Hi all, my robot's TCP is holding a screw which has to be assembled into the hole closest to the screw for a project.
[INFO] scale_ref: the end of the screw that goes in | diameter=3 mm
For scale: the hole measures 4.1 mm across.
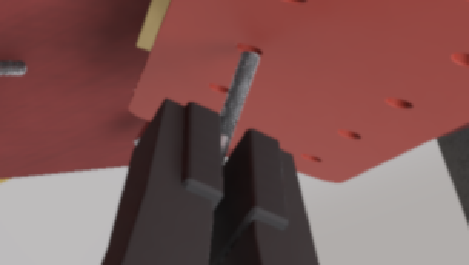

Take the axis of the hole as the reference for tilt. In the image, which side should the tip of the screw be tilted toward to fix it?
Left
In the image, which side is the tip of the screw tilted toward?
Right
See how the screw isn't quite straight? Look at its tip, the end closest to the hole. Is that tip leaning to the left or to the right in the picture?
Right
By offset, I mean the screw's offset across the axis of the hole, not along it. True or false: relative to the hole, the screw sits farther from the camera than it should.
False
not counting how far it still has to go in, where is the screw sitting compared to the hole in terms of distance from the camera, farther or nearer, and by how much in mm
nearer, 2.3 mm
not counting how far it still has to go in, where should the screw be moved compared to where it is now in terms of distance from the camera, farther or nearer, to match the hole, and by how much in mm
farther, 2.3 mm
